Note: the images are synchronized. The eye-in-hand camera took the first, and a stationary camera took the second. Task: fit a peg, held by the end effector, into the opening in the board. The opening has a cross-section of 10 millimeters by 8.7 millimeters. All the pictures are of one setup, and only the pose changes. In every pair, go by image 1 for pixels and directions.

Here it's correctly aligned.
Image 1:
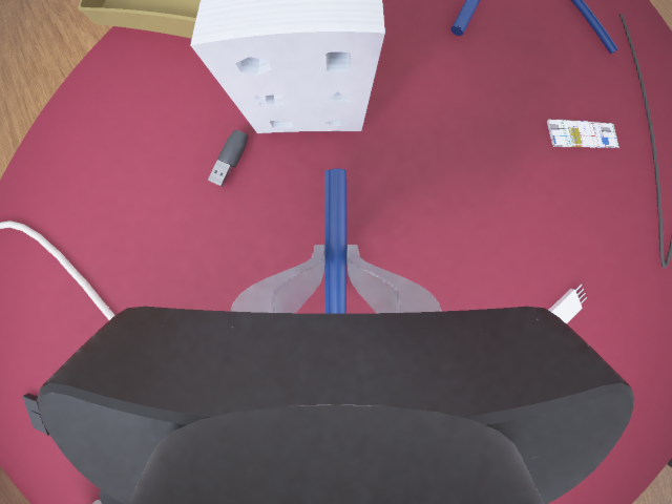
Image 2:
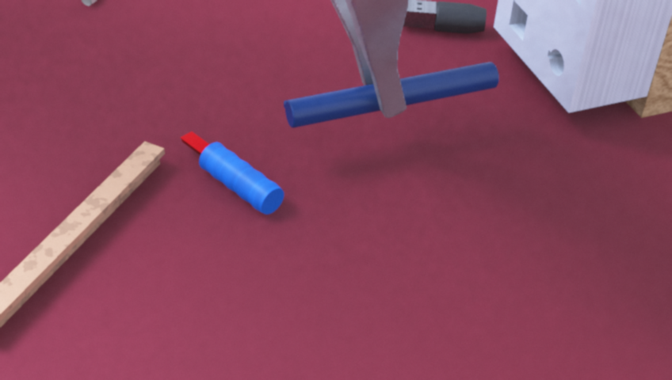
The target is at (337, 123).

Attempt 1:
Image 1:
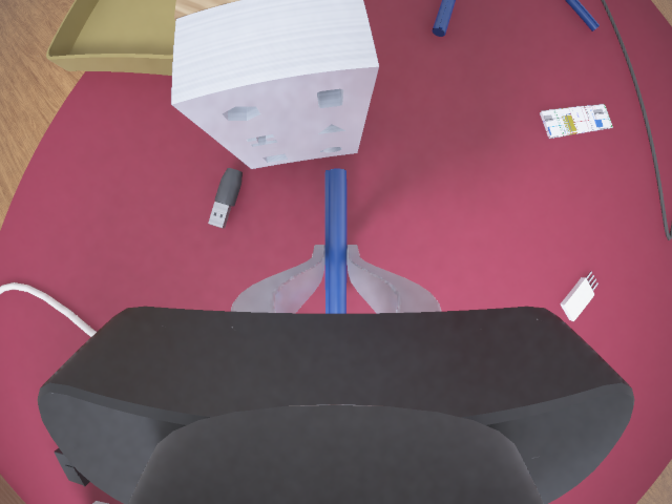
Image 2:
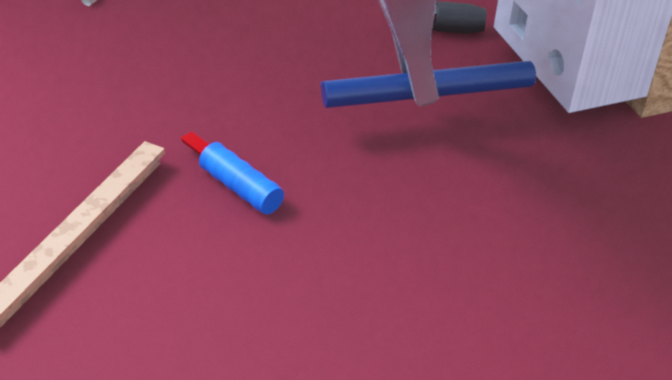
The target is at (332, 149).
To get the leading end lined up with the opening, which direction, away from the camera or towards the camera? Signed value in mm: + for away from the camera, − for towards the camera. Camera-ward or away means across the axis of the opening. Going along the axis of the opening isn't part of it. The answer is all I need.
-1.8
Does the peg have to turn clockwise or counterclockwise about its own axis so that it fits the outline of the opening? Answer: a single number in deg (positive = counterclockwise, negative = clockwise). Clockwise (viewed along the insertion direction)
0.0
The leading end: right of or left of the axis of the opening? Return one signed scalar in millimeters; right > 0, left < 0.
0.9
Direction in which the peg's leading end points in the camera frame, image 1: [0.00, -1.00, -0.04]

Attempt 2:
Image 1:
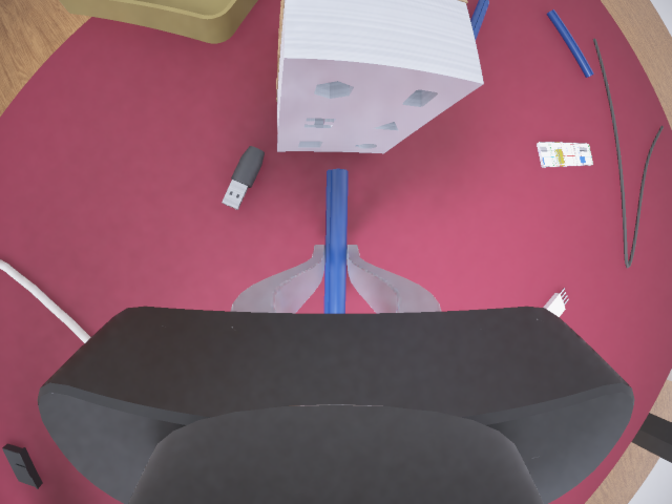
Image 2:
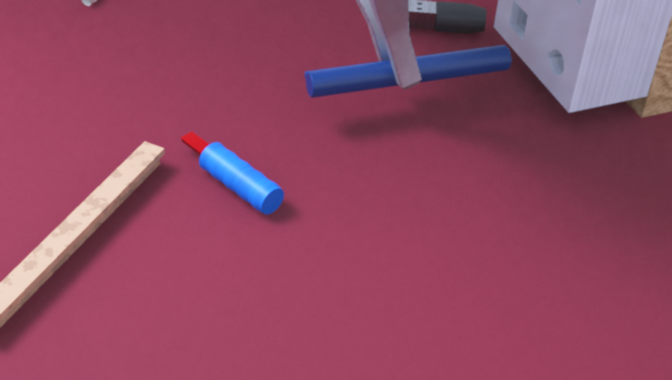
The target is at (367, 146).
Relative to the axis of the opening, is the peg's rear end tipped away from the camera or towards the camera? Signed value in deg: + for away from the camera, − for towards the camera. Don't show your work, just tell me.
-1.7
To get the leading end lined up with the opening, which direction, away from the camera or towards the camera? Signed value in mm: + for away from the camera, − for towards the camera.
-0.9
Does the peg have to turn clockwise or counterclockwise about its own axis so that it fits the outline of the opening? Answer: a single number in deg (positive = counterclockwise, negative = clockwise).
3.0
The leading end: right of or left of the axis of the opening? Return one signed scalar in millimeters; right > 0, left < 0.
-13.4
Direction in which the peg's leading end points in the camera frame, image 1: [0.02, -1.00, -0.02]
